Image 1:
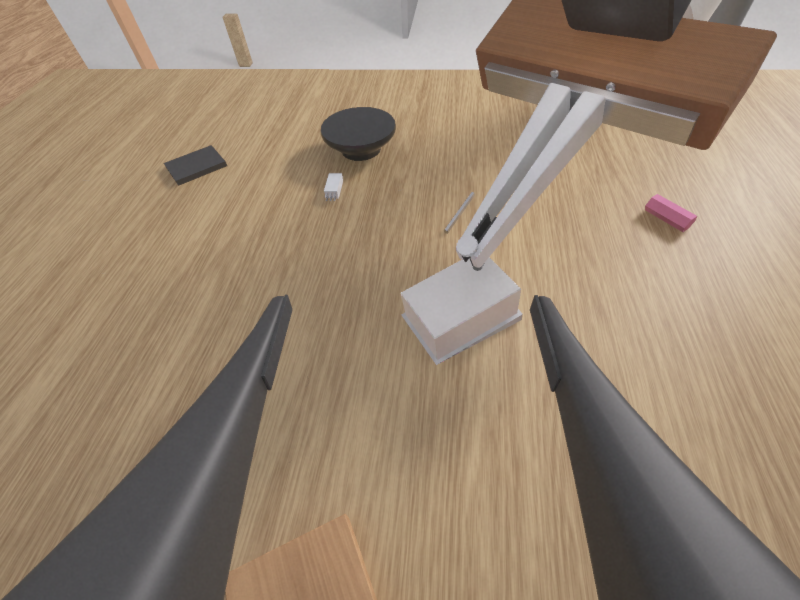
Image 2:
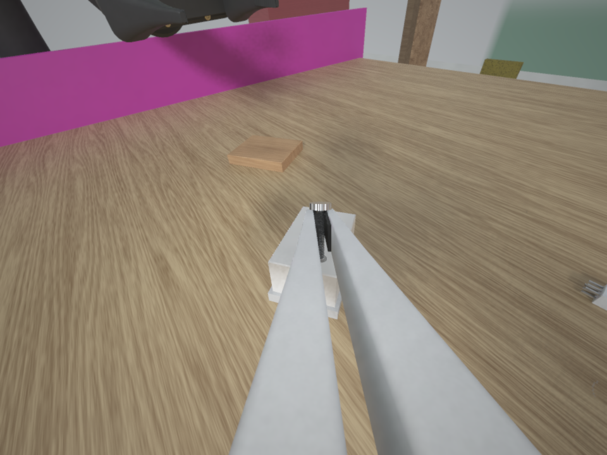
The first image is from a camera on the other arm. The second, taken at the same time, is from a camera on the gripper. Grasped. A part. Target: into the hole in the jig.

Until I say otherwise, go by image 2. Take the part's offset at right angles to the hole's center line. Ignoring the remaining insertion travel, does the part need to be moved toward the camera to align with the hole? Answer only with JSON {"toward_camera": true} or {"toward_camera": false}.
{"toward_camera": false}

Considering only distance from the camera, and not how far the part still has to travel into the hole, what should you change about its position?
Move it farther from the camera

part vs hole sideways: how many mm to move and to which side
1 mm, right

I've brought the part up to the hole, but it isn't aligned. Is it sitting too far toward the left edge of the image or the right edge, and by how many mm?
The left edge, 1 mm

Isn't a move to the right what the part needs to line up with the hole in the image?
Yes

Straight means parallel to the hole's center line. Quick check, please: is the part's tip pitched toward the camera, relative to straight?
Yes

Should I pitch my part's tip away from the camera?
Yes.

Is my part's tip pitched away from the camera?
No.
